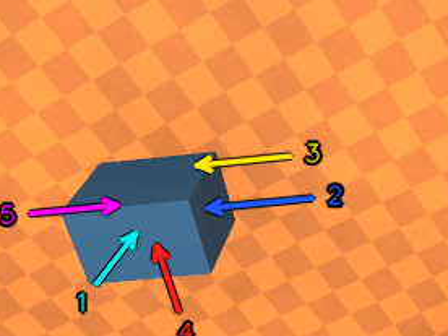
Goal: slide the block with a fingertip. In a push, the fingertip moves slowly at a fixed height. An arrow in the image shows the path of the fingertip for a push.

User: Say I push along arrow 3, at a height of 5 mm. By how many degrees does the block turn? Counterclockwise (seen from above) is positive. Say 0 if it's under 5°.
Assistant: 9
